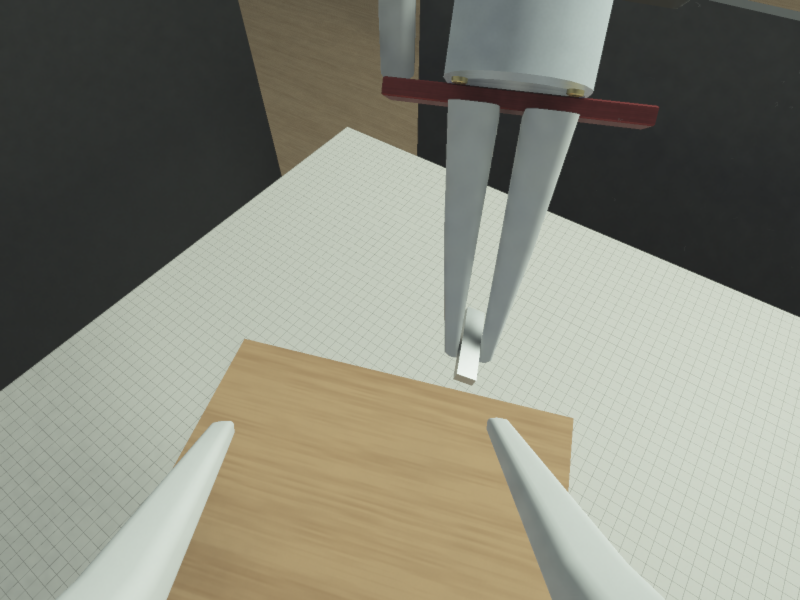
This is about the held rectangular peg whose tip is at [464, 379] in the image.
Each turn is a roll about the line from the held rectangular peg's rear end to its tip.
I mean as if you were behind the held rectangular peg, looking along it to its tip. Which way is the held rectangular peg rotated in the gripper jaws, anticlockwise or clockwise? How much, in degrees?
anticlockwise, 16°
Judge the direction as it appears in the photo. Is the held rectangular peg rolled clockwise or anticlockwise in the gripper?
clockwise
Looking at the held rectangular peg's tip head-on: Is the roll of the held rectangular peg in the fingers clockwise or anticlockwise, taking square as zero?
clockwise
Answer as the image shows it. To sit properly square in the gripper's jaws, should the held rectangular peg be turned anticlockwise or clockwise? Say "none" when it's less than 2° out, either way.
anticlockwise
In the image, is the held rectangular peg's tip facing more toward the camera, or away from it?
toward
